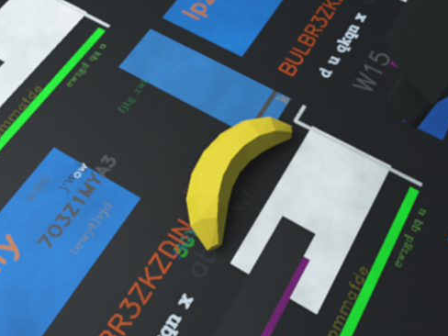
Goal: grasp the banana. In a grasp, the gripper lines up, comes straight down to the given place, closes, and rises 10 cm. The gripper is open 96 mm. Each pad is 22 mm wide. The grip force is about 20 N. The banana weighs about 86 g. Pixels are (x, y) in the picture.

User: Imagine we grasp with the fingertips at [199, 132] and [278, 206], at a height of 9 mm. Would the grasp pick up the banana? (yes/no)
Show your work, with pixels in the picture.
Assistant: Way in: clear.
The fingers overlap it by 22 mm from their tips.
Width at the pads: 38 mm
Once gripped, the pads press on it head-on.
Weight: about 86 g
Center of mass: [229, 167], 12 mm horizontally from the middle of where it's gripped
The pads can hold that.
Answer: yes
